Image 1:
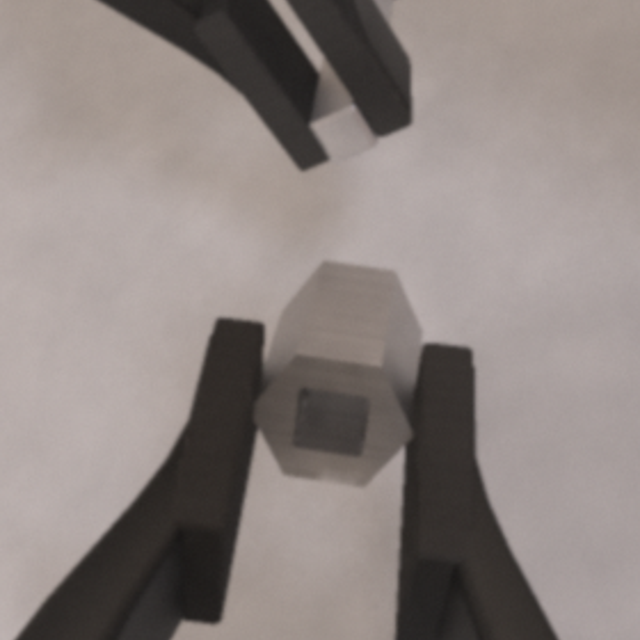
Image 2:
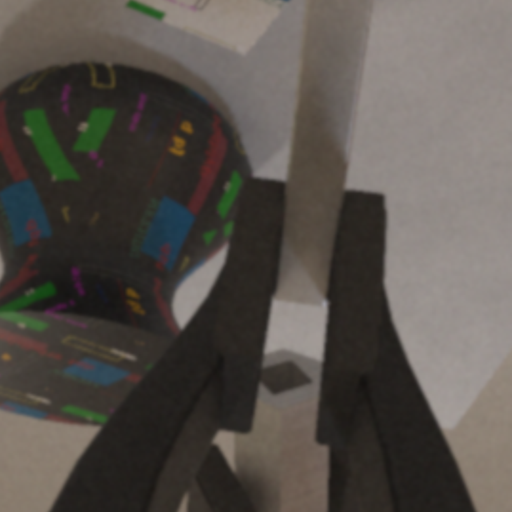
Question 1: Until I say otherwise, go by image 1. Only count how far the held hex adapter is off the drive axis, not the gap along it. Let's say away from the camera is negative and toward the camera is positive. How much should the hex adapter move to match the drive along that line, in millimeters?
+11.0 mm
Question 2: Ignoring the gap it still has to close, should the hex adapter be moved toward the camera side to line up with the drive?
Yes
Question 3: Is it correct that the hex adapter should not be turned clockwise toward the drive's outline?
Yes
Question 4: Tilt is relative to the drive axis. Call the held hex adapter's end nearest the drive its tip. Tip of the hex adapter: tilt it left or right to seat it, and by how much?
Left by 3°
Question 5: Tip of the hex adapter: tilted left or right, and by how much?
Right by 3°
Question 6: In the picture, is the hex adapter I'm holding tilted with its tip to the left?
No
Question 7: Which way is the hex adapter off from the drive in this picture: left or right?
right
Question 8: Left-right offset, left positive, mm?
-5.6 mm
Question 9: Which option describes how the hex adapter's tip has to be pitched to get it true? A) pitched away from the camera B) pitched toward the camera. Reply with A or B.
B
